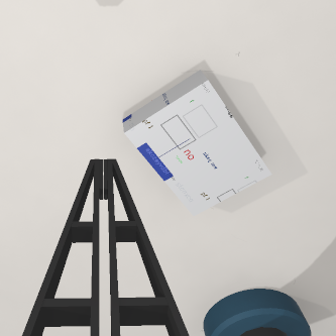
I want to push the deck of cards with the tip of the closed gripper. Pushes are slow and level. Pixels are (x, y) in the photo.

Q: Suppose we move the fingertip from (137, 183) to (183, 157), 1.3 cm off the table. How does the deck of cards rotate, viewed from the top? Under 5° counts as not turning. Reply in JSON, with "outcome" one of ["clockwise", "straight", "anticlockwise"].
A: {"outcome": "straight"}
